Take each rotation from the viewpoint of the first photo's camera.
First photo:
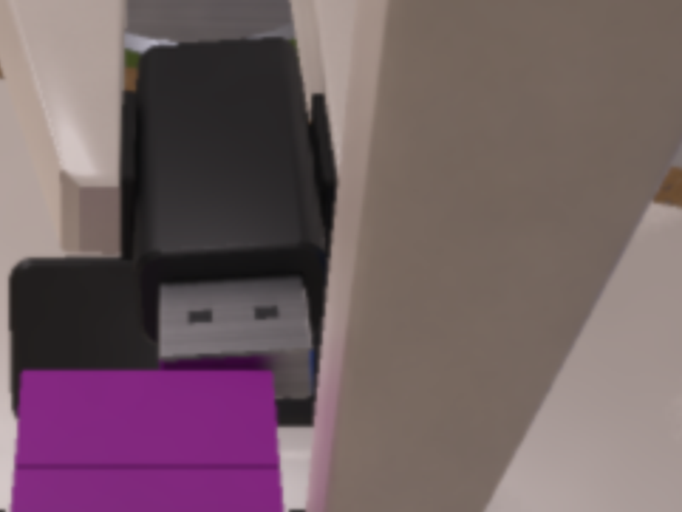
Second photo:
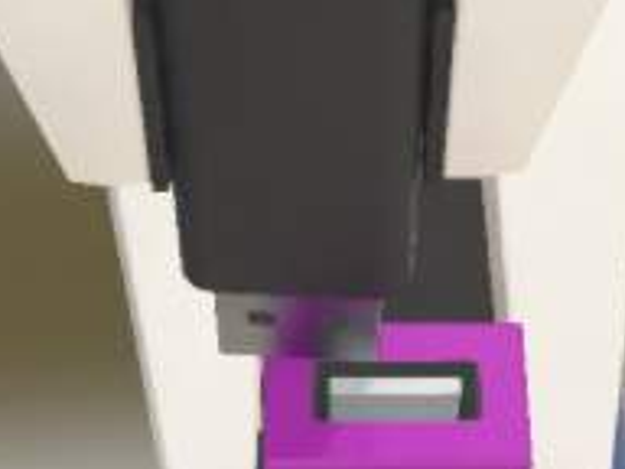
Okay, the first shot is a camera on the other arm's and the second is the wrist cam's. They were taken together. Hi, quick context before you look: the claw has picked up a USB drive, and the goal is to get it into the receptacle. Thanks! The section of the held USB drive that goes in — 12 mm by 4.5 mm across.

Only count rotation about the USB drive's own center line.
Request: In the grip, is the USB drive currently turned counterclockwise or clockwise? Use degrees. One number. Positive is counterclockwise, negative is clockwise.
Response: 4.8
